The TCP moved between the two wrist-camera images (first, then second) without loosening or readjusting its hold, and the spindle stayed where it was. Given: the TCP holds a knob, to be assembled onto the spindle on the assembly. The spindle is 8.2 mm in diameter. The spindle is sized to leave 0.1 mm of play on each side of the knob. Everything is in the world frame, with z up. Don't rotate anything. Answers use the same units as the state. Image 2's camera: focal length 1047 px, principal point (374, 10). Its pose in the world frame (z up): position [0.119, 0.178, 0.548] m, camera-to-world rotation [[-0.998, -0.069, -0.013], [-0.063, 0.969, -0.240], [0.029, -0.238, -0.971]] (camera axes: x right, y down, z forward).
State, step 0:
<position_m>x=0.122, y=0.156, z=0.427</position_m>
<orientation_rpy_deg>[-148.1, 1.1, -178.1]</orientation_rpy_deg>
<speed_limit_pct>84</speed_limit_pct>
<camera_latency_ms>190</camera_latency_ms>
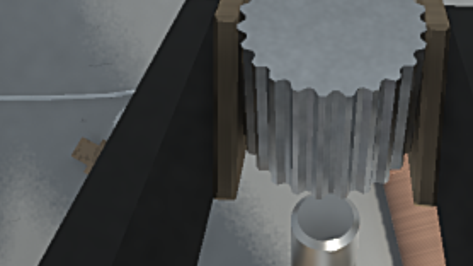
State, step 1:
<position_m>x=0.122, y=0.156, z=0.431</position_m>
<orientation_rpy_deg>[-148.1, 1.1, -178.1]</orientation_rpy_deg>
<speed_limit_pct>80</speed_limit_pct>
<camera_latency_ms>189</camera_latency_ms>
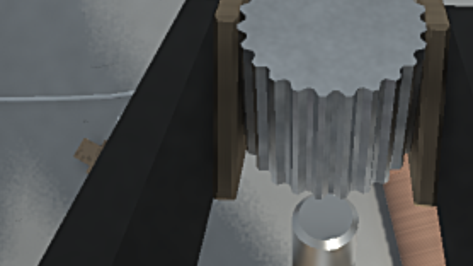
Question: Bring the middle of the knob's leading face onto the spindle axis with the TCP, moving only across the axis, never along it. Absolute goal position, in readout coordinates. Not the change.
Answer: x=0.122, y=0.156, z=0.431
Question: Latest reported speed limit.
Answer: 80%
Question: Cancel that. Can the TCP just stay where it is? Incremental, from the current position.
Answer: x=0.000, y=0.000, z=0.000
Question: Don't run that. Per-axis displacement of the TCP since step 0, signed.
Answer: x=0.000, y=0.000, z=0.004
